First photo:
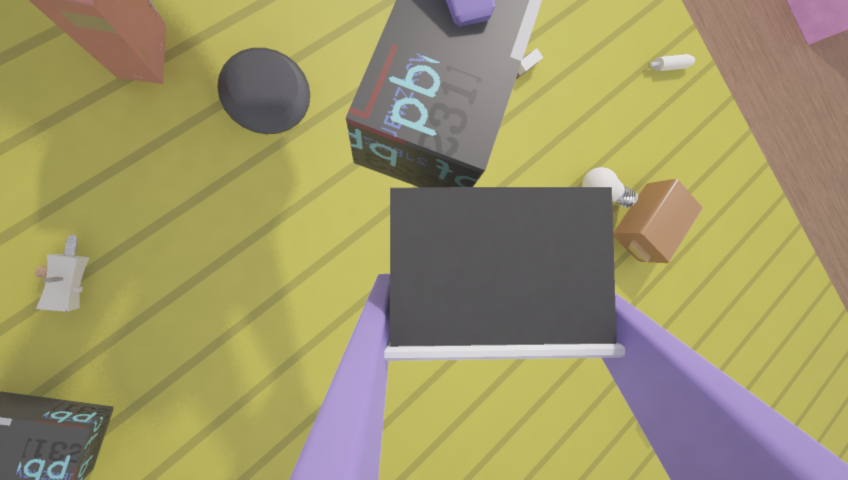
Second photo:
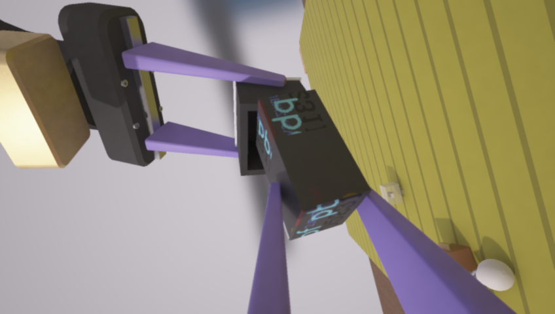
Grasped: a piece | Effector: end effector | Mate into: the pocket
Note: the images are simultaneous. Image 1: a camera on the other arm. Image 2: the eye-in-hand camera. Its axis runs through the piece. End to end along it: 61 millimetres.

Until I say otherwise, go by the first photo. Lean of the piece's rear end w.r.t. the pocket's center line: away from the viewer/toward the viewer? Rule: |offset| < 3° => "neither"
away
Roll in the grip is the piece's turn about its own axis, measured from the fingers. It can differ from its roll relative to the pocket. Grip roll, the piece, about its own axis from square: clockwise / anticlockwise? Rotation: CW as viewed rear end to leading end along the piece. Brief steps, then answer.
Across its leading end, its midline runs from (351, 145) to (469, 189)
Square in the fingers, that would run from (351, 143) to (467, 191)
So it's rolled about 6° clockwise
Answer: clockwise
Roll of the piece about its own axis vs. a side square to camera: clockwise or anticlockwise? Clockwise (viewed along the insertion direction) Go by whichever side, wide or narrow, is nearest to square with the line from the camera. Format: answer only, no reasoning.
clockwise
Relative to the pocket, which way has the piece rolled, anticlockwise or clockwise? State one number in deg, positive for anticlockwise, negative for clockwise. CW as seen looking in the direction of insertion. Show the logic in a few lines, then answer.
Across its leading end, its midline runs from (351, 145) to (469, 189)
Matched to the pocket, that would run from (351, 147) to (470, 188)
So it's rolled about 4° anticlockwise
Answer: 4
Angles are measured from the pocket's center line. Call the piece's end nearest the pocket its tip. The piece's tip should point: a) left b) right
b
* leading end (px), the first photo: (410, 167)
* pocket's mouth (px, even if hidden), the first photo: (485, 200)
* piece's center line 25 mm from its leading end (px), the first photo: (437, 96)
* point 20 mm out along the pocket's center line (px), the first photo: (484, 134)
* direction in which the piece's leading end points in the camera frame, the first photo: [-0.32, 0.92, -0.22]
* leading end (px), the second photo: (282, 118)
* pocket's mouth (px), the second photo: (275, 141)
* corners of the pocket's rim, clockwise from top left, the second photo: (247, 111), (307, 109), (298, 167), (247, 170)
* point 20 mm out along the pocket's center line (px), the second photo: (281, 160)
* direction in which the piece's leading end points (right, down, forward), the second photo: [-0.31, -0.81, 0.50]
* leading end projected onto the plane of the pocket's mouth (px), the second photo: (279, 110)
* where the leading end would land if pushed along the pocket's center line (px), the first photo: (410, 201)
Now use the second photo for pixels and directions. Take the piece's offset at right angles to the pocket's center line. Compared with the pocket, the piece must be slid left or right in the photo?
Left
